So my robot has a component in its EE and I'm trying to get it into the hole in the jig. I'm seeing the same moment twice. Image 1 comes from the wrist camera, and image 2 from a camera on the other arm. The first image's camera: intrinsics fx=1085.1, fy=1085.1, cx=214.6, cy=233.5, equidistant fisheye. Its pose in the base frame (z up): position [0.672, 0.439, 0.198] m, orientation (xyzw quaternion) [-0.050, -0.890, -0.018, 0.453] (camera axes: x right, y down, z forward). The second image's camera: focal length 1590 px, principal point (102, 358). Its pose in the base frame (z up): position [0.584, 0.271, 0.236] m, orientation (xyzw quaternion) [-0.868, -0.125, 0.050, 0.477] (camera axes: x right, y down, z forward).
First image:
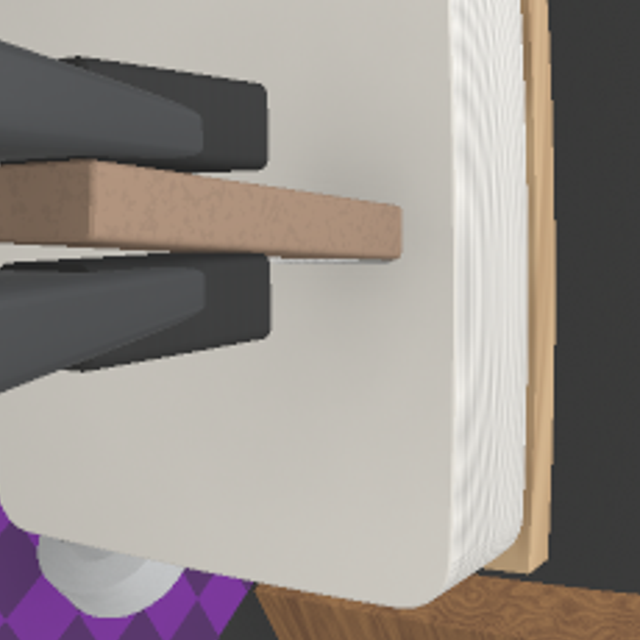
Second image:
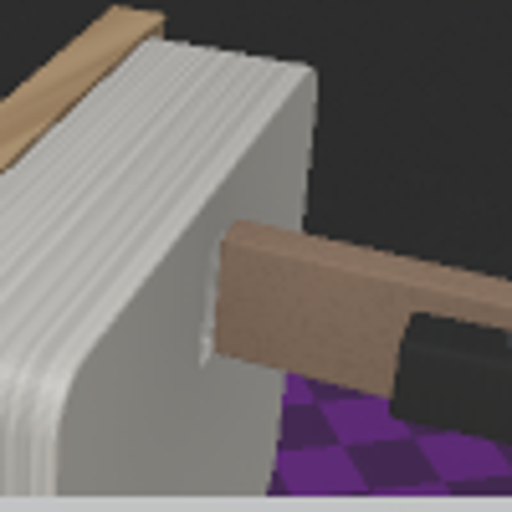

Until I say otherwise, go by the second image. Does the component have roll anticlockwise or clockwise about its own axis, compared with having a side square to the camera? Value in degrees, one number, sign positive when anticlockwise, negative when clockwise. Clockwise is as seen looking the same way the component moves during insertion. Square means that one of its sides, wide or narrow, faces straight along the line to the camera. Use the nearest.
30.3
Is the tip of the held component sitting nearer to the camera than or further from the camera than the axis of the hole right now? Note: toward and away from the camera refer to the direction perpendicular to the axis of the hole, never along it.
nearer
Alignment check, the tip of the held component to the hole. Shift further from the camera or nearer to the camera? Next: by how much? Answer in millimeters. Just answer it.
1.3 mm further
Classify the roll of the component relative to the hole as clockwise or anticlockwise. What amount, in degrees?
0.7 degrees clockwise
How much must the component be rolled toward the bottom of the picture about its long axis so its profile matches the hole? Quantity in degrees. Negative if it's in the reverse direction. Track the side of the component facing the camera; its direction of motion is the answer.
0.7
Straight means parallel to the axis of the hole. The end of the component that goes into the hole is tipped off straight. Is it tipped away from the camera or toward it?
away
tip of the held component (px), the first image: (339, 232)
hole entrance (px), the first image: (329, 234)
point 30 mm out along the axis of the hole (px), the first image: (184, 231)
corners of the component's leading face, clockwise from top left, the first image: (280, 207), (403, 205), (402, 259), (279, 258)
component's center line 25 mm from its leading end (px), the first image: (222, 221)
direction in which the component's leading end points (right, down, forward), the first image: [0.59, 0.05, 0.81]
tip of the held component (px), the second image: (224, 286)
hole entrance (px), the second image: (213, 298)
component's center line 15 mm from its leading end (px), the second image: (333, 313)
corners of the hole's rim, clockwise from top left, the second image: (227, 223), (217, 344), (199, 371), (209, 248)
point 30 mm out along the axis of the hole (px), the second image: (437, 349)
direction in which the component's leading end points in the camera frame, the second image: [-0.91, -0.24, 0.33]
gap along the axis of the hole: 1.4 mm
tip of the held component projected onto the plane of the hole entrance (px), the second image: (214, 283)
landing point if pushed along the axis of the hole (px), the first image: (345, 232)
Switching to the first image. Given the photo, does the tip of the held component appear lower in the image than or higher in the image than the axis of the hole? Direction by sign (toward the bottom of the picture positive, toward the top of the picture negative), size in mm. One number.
-0.3
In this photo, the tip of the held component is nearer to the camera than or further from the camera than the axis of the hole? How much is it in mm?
2.3 mm nearer
